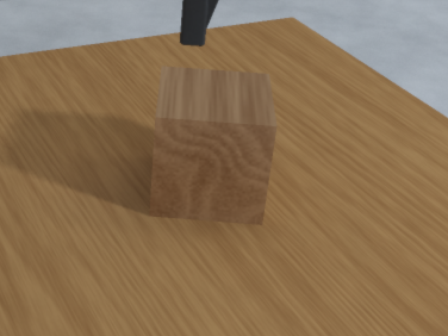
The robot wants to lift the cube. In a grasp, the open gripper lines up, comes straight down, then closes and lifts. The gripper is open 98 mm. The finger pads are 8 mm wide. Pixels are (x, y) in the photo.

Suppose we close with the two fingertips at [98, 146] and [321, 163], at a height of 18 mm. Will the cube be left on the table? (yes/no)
no
